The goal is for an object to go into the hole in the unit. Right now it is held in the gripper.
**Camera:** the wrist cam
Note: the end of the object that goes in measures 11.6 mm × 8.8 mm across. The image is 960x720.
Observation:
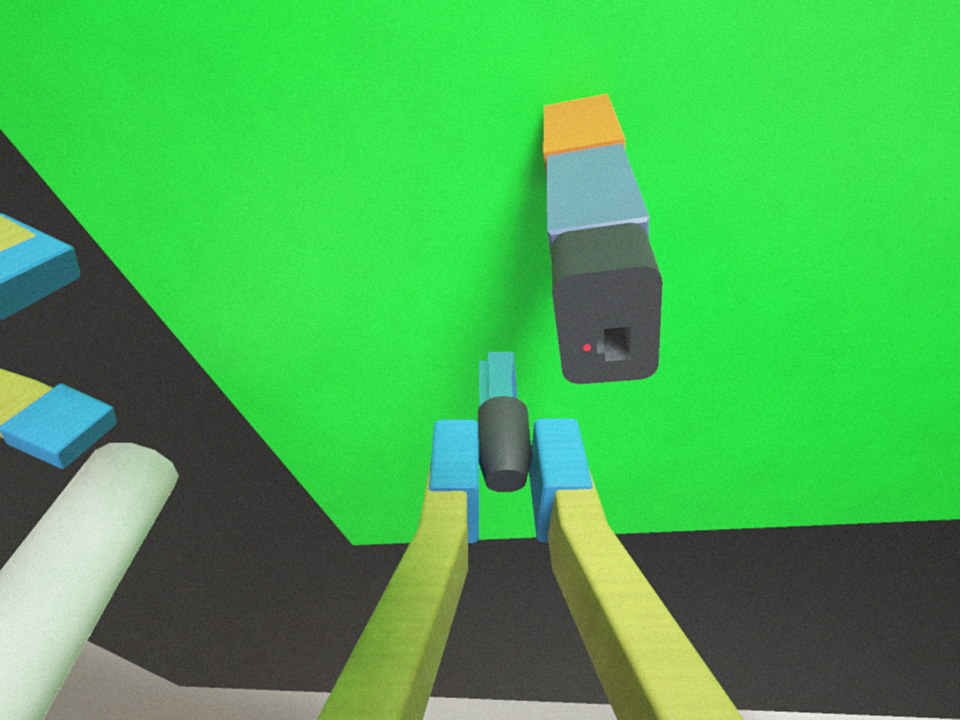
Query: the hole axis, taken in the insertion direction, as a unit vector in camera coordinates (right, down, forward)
[0.10, -0.66, 0.75]

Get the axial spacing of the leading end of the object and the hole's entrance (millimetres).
14.4 mm

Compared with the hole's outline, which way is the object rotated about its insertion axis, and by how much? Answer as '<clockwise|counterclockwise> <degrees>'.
clockwise 12.0

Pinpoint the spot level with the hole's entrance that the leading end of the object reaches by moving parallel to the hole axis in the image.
(503, 332)

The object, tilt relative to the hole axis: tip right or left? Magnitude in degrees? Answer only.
left, 5.4°

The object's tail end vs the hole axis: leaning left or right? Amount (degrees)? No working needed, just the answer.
right, 5.4°

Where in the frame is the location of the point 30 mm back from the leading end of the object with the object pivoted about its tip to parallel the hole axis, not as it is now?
(490, 458)

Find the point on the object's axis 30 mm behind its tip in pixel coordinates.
(505, 467)

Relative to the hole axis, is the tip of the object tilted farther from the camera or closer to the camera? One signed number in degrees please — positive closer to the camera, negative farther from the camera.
7.4

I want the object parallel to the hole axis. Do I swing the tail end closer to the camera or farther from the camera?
closer

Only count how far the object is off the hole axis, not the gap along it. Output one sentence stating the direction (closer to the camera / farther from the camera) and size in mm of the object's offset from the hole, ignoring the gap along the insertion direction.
The object is 6.2 mm closer to the camera.

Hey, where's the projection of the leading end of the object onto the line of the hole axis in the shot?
(623, 379)

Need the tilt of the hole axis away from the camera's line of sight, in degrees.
40.1°

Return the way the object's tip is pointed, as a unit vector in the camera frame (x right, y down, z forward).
[-0.01, -0.74, 0.67]

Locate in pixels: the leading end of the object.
(500, 366)

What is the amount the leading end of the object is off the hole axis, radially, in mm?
32.5 mm
